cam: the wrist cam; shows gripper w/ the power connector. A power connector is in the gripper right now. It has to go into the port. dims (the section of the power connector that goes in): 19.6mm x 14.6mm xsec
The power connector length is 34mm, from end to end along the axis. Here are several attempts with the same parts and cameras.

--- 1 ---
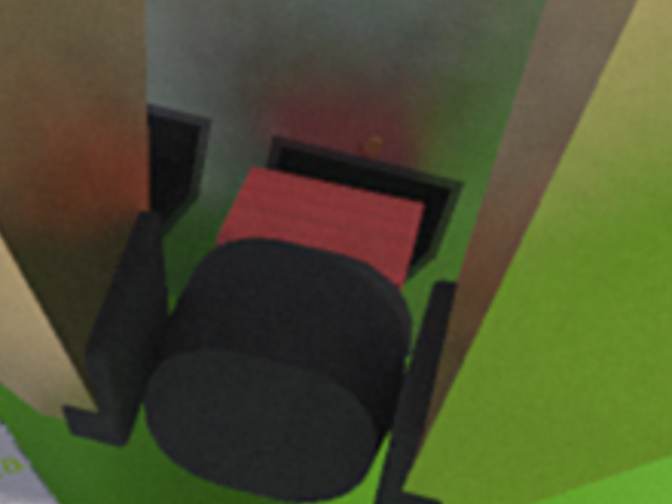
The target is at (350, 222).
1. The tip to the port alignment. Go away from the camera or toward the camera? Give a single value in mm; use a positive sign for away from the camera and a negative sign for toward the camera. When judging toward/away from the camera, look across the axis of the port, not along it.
-0.5

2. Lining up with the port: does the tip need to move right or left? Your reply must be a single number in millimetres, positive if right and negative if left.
2.3

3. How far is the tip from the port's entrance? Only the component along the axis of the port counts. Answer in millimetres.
3.7 mm

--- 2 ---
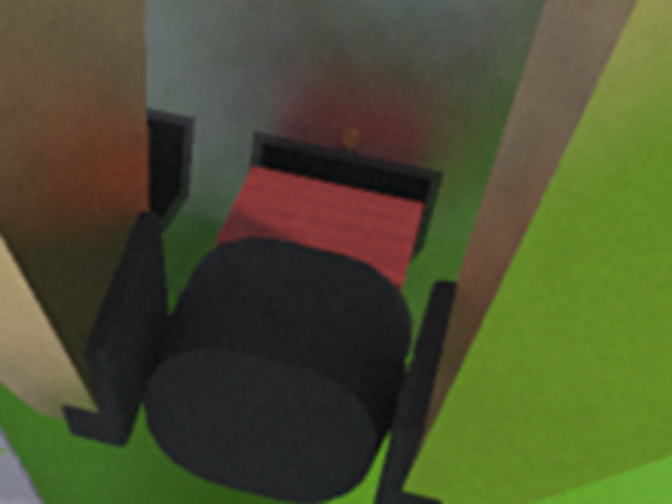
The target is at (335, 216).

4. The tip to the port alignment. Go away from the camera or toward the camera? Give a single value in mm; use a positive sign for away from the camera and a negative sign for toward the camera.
0.0

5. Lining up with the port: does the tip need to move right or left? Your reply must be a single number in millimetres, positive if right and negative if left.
0.0

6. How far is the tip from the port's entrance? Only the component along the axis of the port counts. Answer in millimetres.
5.2 mm

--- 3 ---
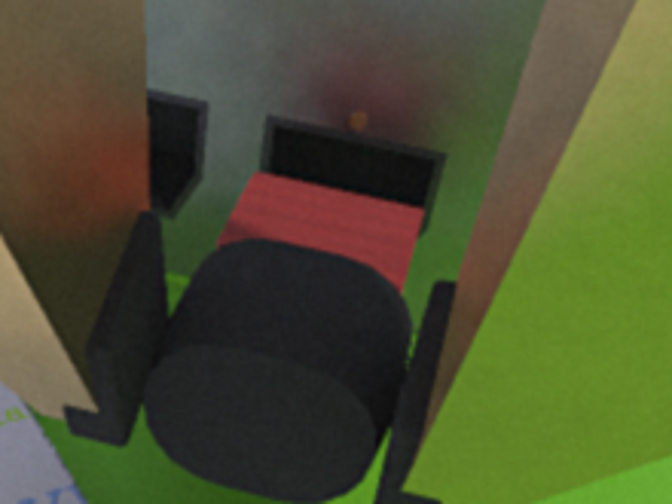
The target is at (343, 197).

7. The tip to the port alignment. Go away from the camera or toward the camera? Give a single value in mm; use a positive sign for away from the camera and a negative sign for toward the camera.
0.0

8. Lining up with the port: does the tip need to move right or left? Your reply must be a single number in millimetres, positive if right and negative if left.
-0.2

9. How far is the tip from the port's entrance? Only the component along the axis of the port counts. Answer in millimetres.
11.5 mm

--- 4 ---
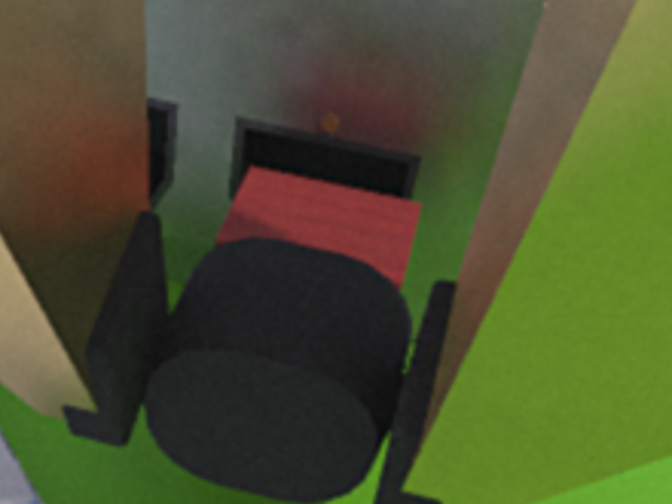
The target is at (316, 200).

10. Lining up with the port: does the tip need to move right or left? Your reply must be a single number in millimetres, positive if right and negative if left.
-2.6

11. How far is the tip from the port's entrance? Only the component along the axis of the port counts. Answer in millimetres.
7.9 mm

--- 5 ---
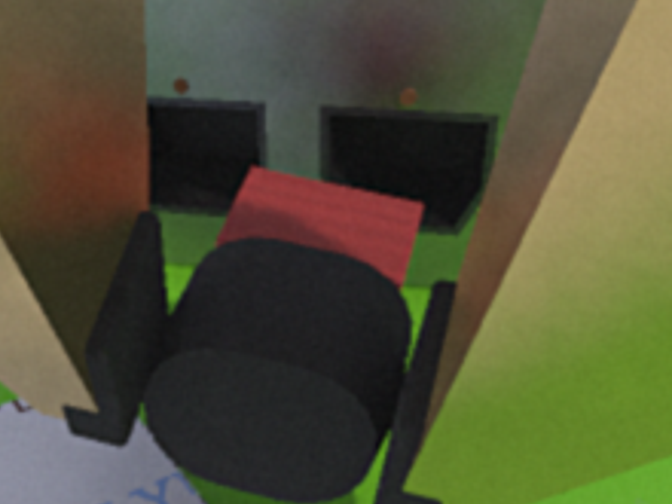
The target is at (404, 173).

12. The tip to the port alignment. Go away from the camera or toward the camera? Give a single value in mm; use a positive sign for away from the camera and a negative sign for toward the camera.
0.2

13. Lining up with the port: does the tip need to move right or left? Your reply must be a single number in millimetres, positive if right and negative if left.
6.5

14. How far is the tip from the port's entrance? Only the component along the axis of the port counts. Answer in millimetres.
20.4 mm

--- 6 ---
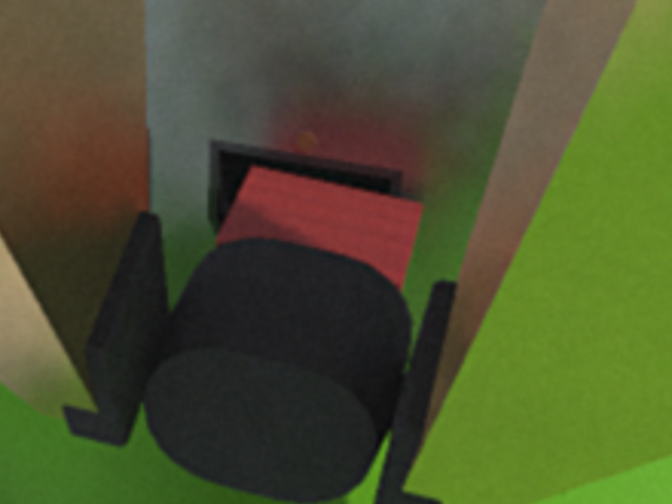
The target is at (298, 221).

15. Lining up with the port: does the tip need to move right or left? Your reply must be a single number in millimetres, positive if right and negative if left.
-3.9

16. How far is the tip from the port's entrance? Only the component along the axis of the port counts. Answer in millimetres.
1.8 mm

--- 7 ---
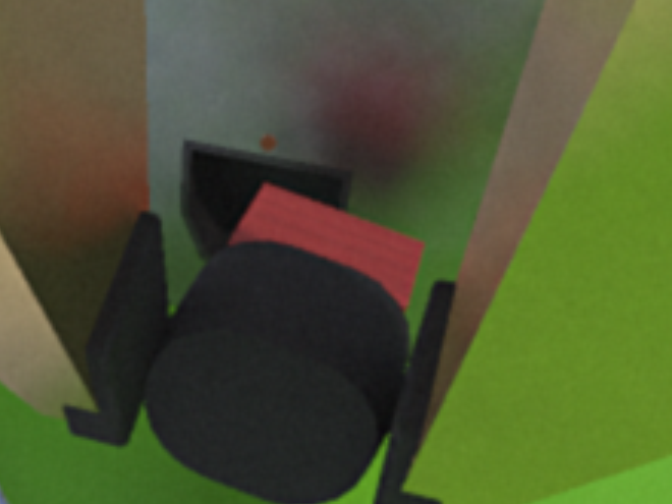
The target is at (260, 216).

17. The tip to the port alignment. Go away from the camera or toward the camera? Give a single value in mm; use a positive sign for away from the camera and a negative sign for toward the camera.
5.5

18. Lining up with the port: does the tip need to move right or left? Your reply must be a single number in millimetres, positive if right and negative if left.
-10.0

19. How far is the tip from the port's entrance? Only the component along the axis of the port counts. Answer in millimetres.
13.5 mm

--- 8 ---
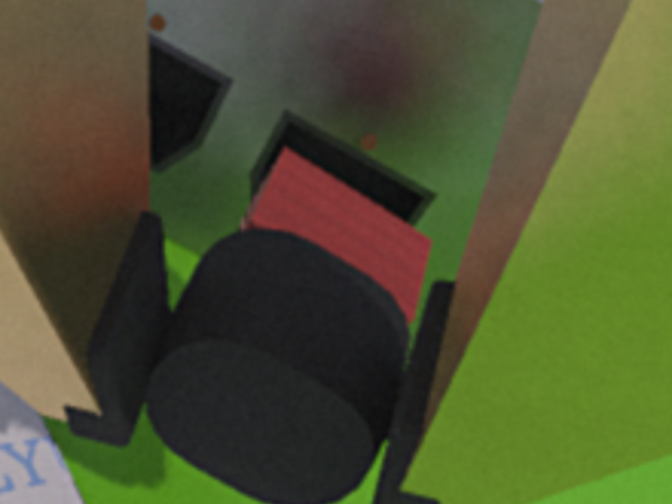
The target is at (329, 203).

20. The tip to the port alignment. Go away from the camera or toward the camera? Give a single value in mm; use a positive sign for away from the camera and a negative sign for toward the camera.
5.6

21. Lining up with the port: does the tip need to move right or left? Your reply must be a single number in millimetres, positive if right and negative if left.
-1.0

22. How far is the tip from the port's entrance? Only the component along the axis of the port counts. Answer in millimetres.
16.6 mm
